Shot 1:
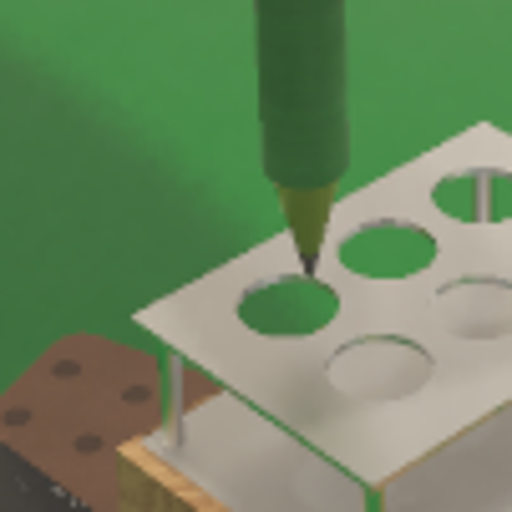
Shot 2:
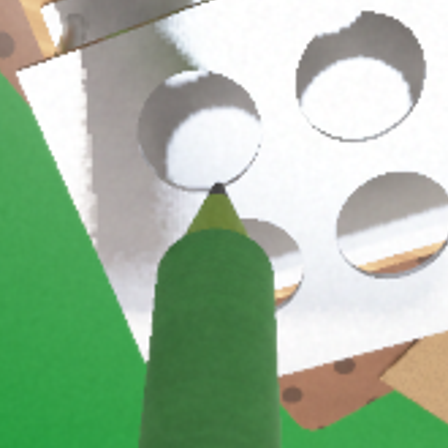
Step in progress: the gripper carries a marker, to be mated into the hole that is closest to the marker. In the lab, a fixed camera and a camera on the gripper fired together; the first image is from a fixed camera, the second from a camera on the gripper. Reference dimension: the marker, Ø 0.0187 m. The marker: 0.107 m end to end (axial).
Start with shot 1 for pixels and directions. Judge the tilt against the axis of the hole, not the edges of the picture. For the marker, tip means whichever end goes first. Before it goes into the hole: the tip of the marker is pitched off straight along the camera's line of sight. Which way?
Away from the lens
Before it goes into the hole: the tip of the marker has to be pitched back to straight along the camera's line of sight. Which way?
Toward the lens
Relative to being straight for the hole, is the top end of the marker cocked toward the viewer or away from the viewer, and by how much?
Toward the viewer, 3°
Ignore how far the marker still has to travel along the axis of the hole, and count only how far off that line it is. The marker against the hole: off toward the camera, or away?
toward the camera
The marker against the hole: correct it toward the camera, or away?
away
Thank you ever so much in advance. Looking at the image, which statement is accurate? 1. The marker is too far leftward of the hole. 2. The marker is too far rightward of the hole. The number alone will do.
2
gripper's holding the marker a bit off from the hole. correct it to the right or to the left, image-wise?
to the left
